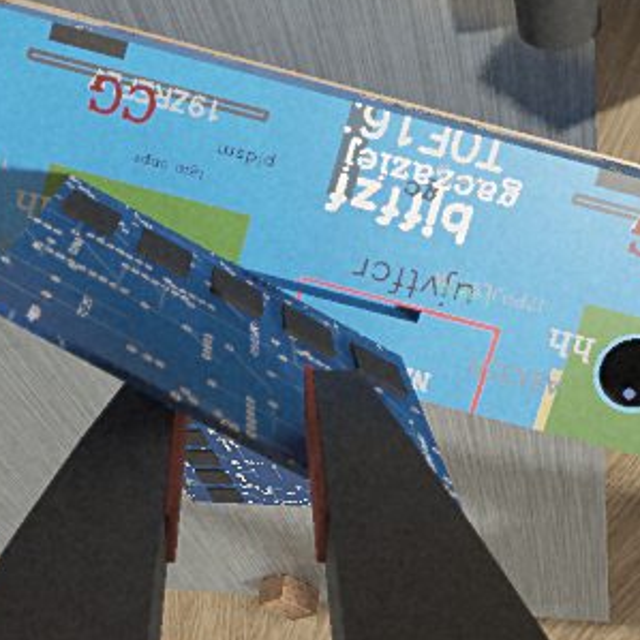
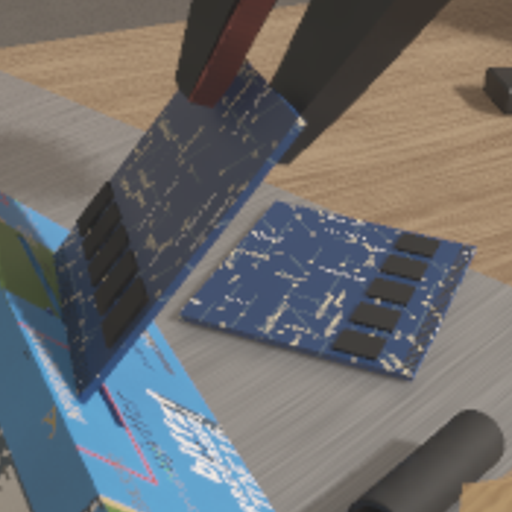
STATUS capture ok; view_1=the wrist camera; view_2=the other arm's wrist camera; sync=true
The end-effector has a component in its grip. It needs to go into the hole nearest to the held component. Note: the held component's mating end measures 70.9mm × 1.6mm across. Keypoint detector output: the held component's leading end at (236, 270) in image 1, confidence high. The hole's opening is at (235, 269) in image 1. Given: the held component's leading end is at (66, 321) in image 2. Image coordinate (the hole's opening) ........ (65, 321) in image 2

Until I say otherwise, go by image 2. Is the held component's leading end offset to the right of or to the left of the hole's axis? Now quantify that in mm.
0.2 mm right
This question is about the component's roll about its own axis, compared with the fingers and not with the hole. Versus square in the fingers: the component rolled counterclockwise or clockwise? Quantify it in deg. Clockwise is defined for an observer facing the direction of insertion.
30° clockwise
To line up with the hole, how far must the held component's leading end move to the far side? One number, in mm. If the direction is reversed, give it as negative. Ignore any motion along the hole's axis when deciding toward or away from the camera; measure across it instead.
0.2
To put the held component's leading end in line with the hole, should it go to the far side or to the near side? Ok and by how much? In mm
0.2 mm to the far side
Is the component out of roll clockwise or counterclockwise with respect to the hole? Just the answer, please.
Clockwise
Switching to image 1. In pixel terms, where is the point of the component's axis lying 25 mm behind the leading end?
(235, 321)
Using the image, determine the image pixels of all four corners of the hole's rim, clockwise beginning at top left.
(53, 215), (419, 310), (415, 322), (49, 228)
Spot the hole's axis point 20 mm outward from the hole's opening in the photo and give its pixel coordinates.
(234, 308)
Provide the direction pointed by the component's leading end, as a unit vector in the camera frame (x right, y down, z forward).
[0.00, -0.14, 0.99]
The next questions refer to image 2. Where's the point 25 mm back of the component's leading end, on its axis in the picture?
(143, 221)
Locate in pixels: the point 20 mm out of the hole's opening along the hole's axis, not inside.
(127, 241)
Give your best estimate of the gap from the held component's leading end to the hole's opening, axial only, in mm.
0.2
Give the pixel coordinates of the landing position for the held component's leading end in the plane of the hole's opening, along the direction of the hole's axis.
(65, 321)
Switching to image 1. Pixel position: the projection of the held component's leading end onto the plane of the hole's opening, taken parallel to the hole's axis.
(236, 269)
